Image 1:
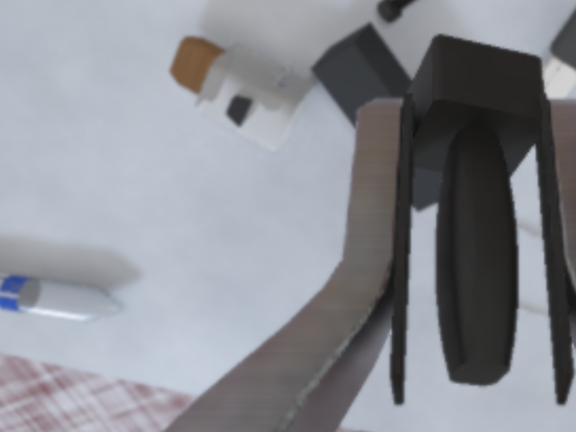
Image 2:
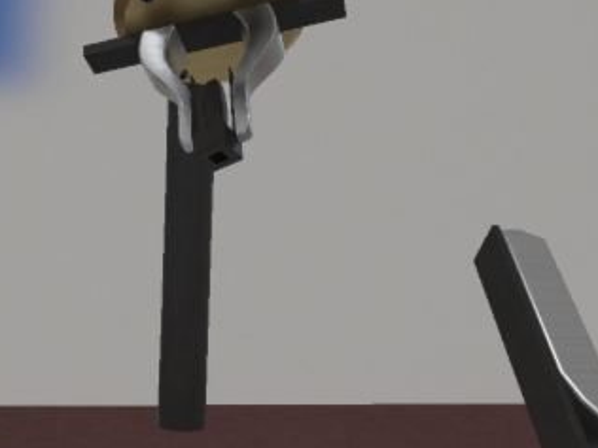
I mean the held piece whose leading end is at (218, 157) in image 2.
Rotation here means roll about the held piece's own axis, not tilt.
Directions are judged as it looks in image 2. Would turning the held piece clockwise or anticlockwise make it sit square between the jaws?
Clockwise
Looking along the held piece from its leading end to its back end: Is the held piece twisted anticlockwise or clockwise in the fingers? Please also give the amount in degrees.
19° anticlockwise
